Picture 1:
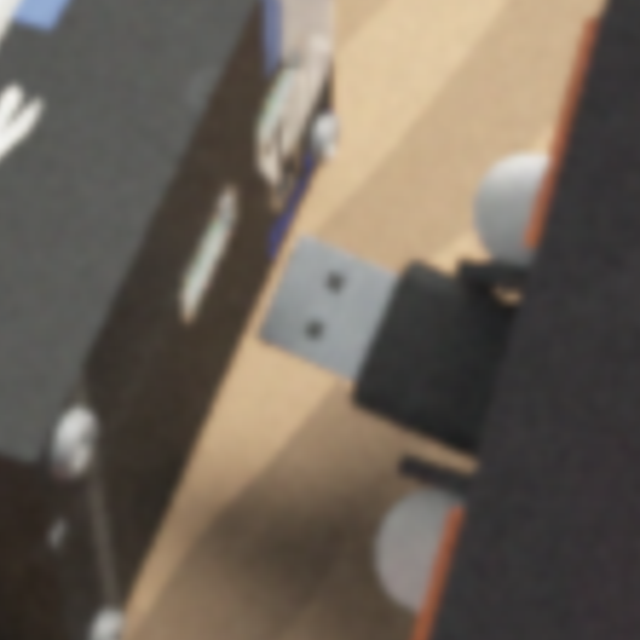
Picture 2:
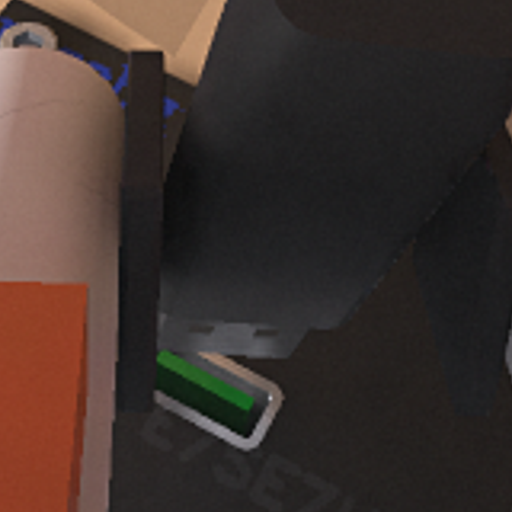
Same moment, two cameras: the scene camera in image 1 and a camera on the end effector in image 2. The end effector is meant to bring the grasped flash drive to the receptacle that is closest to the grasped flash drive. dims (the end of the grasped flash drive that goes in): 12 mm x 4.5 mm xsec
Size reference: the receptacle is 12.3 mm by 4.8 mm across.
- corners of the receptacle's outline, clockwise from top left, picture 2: (154, 330), (273, 395), (248, 441), (126, 374)
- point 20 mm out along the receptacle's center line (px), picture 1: (388, 304)
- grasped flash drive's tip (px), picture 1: (281, 287)
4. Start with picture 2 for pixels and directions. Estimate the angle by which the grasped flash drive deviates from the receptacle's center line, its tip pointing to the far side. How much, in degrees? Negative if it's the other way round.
1
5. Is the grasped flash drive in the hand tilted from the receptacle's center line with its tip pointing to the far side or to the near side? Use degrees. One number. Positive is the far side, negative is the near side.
1
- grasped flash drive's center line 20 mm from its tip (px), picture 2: (275, 229)
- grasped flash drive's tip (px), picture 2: (220, 329)
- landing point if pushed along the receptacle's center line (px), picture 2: (214, 366)
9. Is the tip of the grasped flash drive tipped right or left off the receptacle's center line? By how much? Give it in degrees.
8° left
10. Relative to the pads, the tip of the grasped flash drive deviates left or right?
left
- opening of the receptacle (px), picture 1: (208, 253)
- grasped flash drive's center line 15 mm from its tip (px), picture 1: (409, 343)
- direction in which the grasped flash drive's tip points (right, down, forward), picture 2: [-0.22, 0.47, 0.85]
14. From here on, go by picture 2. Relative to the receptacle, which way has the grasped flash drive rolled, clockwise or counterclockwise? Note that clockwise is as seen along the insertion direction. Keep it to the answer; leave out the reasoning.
counterclockwise
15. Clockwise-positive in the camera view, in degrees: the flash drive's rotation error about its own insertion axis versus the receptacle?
-29°
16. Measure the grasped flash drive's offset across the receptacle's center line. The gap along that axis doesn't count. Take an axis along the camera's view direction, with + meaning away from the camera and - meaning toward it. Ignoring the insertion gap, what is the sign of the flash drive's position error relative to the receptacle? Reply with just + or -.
+
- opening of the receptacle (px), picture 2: (200, 384)
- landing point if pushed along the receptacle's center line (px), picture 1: (209, 266)
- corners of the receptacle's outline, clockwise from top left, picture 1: (228, 194), (230, 220), (188, 313), (185, 288)
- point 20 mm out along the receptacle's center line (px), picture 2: (214, 288)
